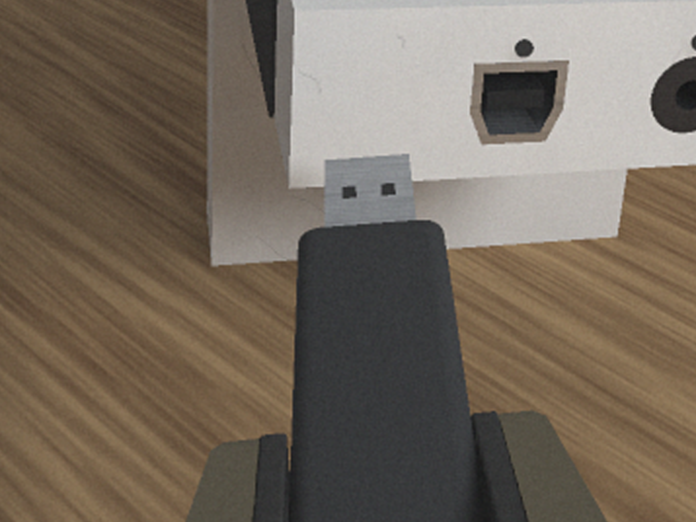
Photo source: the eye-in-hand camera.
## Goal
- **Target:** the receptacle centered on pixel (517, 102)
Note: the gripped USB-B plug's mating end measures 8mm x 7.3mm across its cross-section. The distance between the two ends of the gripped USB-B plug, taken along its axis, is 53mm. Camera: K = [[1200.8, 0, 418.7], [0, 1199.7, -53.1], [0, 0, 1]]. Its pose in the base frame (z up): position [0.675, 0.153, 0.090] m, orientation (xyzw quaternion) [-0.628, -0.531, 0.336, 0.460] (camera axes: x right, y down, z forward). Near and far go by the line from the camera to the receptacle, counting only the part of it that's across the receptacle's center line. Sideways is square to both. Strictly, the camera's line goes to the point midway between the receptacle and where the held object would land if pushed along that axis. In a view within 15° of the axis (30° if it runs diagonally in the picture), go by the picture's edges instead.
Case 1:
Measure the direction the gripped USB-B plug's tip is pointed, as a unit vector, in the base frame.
[-0.99, 0.14, 0.05]
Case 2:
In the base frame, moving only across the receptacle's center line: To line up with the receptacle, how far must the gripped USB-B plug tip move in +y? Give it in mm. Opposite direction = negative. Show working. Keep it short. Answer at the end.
Move right ≈ 17.3 mm, along [0.00, 0.90, 0.43]
Move away from the camera ≈ 6.1 mm, along [0.00, 0.43, -0.90]
y: 17.3 × 0.9 + 6.1 × 0.43 = 18.2 mm
So: 18.2
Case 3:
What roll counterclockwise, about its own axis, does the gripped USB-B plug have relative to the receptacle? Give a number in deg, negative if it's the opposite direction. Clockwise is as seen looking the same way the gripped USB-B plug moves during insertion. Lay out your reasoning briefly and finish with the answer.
Across its tip, its midline runs from (327, 190) to (410, 184)
Matched to the receptacle, that would run from (327, 186) to (410, 188)
So it's rolled about 7° counterclockwise
So: 7
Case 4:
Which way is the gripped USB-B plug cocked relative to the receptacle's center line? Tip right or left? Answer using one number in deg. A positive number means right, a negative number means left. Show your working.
Tip at (369, 187)
30 mm back along its center line: (382, 427)
If it were straight, that would be at (440, 408)
The difference has a component of 60.7 px left
At about 13.76 px/mm, that's 60.7 / 13.76 = 4.4 mm
Its back end leans asin(4.4 / 30) = 8° that way, so its tip points right
So: 8
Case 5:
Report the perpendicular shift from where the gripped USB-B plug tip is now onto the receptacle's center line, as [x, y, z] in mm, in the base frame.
[0.0, 18.2, 2.0]
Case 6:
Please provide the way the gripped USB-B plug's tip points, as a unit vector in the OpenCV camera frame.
[-0.07, -0.40, 0.91]
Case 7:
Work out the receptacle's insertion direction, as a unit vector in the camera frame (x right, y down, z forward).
[-0.21, -0.36, 0.91]
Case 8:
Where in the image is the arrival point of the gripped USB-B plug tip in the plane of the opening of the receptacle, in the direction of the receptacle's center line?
(349, 127)
